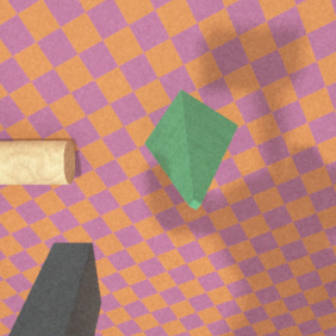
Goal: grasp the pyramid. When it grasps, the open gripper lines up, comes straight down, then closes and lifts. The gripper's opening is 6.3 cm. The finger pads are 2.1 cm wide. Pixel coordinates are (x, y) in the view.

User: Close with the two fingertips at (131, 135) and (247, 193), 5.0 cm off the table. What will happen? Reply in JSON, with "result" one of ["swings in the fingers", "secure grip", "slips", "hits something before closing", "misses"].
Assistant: {"result": "secure grip"}
